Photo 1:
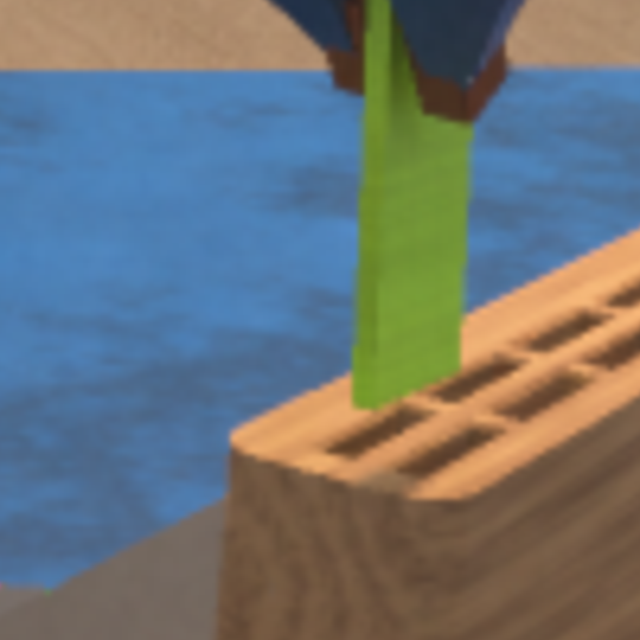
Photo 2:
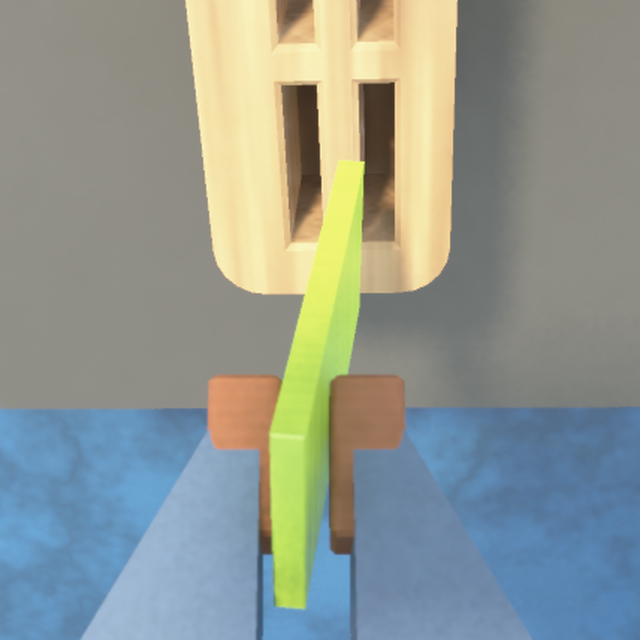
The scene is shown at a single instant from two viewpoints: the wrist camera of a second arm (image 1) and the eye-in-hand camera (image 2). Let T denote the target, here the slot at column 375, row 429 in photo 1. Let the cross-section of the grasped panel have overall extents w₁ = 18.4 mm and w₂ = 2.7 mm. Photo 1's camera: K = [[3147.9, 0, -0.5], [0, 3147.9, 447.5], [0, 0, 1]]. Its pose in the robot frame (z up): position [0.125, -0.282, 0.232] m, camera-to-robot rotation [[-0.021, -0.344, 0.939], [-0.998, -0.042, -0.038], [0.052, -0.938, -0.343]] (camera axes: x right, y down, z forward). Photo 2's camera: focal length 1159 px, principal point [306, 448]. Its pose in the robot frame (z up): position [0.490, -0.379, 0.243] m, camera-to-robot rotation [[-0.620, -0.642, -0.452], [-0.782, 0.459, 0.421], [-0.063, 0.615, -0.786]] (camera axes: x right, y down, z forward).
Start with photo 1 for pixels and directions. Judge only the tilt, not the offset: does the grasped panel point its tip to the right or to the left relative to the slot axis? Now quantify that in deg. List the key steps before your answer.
Tip at [406, 390]
20 mm back along its center line: [414, 208]
If it were straight, that would be at [424, 210]
The difference has a component of 10.1 px to the left
At about 9.58 px/mm, that's 10.1 / 9.58 = 1.1 mm
Its tail end leans asin(1.1 / 20) = 3° that way, so its tip points to the right
=> Right, 3 degrees
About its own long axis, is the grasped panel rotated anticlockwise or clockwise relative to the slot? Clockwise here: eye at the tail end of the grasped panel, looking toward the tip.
Clockwise
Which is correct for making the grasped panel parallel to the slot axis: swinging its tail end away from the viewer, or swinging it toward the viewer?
Toward
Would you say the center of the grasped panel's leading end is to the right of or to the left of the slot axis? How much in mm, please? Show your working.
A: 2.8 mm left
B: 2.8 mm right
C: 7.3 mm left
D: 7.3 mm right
Tip at [406, 390], slot at [375, 429]
Gap along the axis ≈ 7.2 mm
Pushed straight in, it lands at [400, 453]
Its miss has a component of 26.3 px to the right
Scale that way ≈ 9.23 px/mm
Offset = 26.3 / 9.23 = 2.8 mm
=> B
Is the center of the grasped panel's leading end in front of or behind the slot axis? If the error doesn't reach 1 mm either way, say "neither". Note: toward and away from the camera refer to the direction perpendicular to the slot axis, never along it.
In front
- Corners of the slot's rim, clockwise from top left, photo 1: [316, 448], [400, 403], [433, 411], [349, 457]
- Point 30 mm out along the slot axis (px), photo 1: [402, 166]
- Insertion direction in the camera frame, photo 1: [-0.05, 0.94, 0.34]
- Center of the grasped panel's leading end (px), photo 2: [349, 236]
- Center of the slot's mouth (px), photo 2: [303, 169]
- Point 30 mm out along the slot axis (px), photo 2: [282, 302]
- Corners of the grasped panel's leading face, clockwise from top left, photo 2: [339, 159], [364, 161], [359, 307], [336, 305]
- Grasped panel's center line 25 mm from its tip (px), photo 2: [324, 355]
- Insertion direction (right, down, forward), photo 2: [0.06, -0.61, 0.79]
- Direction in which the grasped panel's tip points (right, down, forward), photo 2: [0.13, -0.61, 0.79]
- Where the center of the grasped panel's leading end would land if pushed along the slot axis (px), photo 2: [351, 207]
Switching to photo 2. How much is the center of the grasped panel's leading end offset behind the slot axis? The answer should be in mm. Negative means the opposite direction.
+4.1
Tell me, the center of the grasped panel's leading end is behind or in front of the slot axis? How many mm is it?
Behind, 4.1 mm
